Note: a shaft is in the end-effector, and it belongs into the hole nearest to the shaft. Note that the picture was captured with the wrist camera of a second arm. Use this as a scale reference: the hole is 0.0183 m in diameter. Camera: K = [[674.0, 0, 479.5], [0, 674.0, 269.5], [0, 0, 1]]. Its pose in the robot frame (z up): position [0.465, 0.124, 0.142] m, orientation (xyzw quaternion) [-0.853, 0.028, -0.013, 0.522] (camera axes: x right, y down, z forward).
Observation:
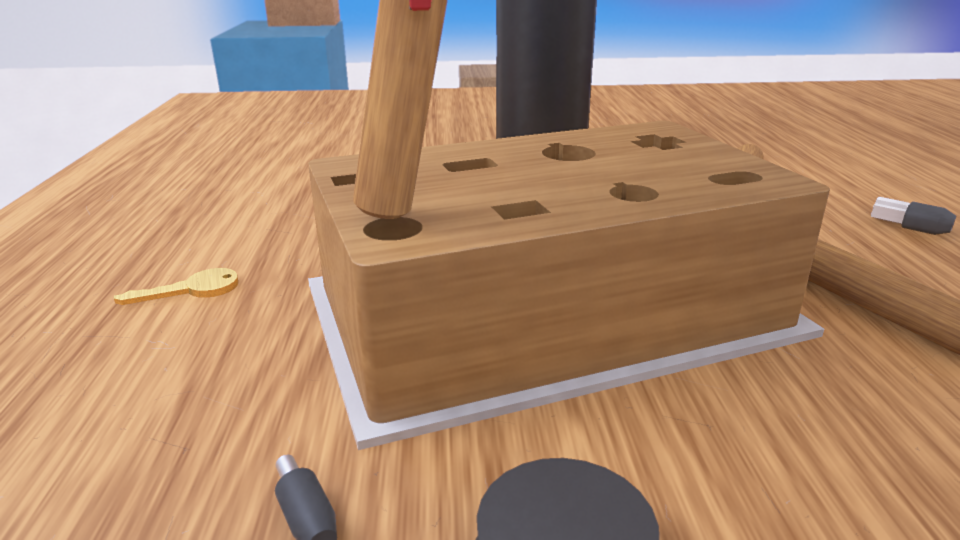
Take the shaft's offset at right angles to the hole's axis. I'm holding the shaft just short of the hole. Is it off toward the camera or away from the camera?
It's off away from the camera.
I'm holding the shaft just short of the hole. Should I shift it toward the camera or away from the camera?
I should shift it toward the camera.
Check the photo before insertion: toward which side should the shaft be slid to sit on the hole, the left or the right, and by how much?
The right, 3.1 mm
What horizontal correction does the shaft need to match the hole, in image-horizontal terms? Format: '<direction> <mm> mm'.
right 3.1 mm
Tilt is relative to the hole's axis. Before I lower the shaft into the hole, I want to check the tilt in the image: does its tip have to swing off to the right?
Yes
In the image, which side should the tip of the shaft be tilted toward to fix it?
Right
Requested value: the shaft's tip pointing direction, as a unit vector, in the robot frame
[-0.21, -0.01, -0.98]
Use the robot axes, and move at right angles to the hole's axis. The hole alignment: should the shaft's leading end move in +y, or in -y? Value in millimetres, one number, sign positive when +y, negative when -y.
-4.5
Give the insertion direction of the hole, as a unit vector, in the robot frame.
[0.00, 0.00, -1.00]
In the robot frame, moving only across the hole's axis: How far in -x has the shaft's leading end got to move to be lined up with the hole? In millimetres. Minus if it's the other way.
-3.6
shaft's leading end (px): (381, 209)
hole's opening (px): (392, 228)
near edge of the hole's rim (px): (394, 240)
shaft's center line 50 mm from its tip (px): (406, 45)
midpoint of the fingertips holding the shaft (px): (415, 5)
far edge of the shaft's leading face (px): (380, 201)
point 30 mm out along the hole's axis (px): (386, 132)
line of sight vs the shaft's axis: 68°
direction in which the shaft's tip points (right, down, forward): [-0.20, 0.88, 0.42]
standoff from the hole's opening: 4.5 mm
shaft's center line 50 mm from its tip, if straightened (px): (368, 41)
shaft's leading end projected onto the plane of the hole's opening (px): (382, 222)
